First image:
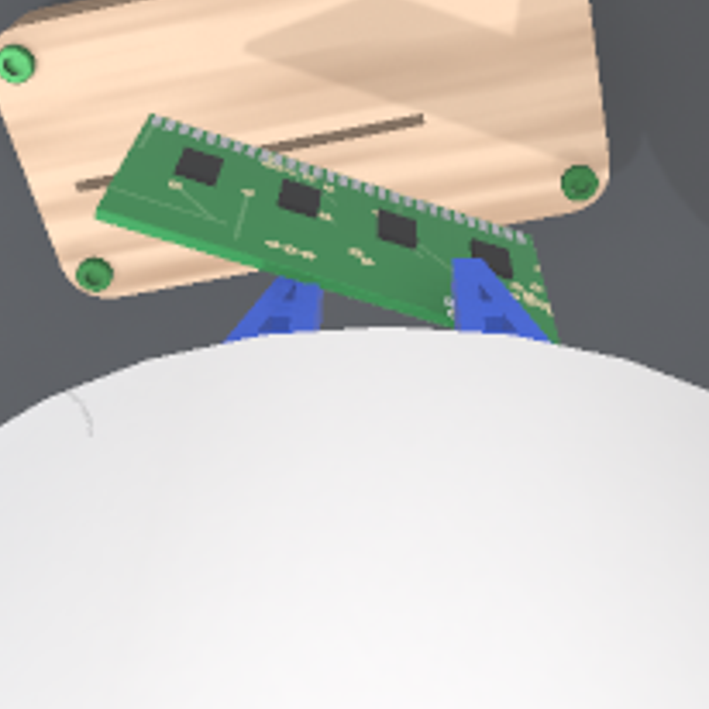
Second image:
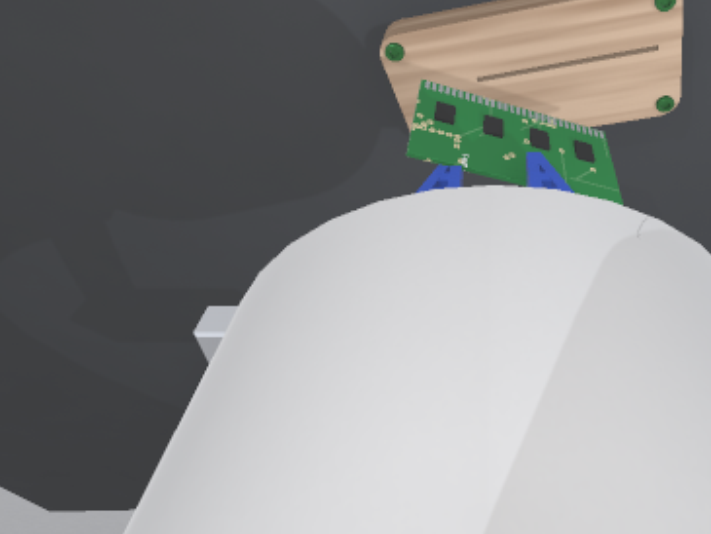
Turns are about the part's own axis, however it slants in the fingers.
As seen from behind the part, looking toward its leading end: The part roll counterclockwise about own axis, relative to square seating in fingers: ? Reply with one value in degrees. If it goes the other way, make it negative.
-19
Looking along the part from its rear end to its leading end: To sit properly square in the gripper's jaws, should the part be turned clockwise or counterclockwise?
Counterclockwise
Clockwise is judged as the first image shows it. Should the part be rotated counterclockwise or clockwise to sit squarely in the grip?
Counterclockwise
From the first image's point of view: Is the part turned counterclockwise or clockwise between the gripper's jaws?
Clockwise
